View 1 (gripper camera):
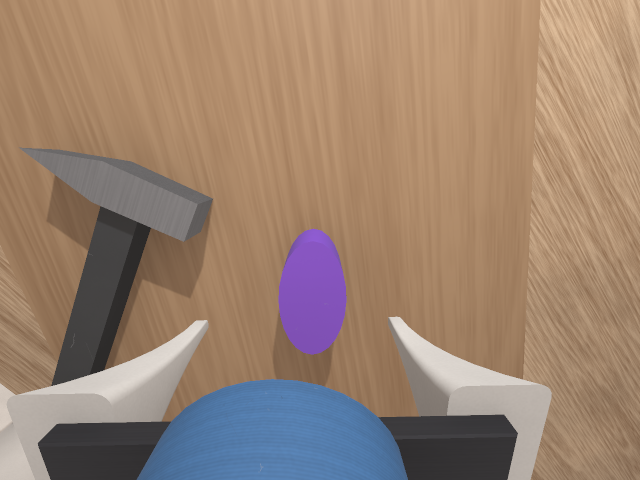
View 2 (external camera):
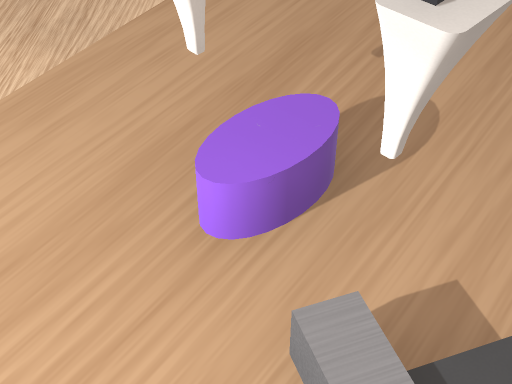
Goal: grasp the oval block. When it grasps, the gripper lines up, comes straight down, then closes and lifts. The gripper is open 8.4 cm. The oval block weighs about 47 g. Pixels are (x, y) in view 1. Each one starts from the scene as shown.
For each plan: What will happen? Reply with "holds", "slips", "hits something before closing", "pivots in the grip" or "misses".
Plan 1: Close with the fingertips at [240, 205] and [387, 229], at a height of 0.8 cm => misses
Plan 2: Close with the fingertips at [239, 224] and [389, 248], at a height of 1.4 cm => slips
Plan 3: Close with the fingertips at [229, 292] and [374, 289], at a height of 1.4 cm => holds
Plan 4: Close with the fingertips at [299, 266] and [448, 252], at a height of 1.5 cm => hits something before closing
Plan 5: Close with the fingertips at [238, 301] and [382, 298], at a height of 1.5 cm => holds
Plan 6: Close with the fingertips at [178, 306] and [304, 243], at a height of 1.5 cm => hits something before closing
